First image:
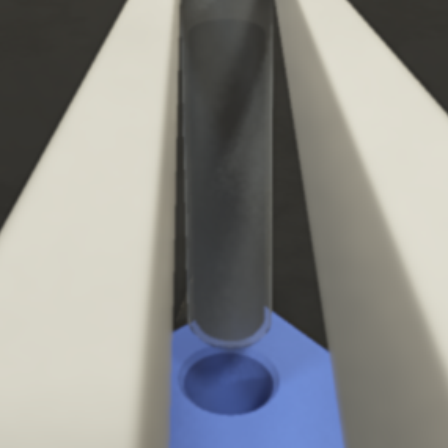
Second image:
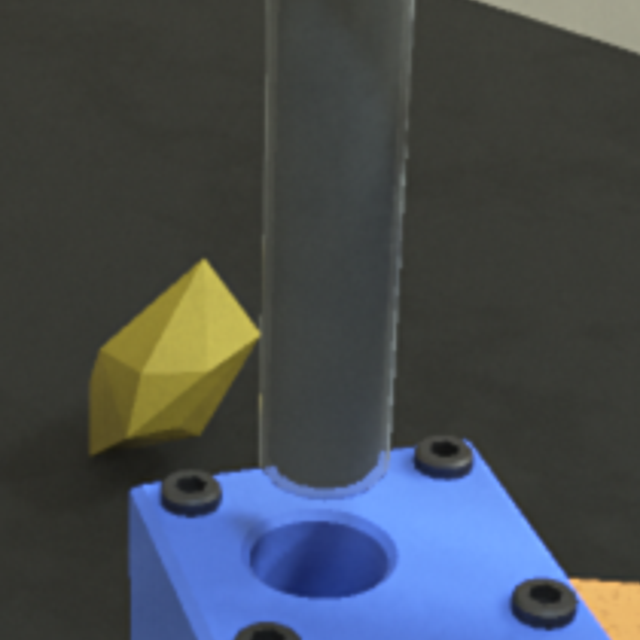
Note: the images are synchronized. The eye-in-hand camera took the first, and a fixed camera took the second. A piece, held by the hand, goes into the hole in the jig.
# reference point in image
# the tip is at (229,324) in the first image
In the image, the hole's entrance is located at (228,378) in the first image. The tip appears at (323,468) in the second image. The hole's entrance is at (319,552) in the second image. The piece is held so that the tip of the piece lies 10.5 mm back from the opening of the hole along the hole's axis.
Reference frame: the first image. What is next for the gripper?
It's lined up and straight, so slide it straight in.
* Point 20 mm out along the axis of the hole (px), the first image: (228,274)
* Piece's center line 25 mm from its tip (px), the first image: (228,188)
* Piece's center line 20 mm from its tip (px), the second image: (329,298)
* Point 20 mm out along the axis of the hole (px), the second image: (327,390)
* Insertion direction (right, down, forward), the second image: [-0.04, 0.86, 0.51]
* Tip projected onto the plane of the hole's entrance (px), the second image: (319,551)
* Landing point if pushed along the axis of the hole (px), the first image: (229,377)
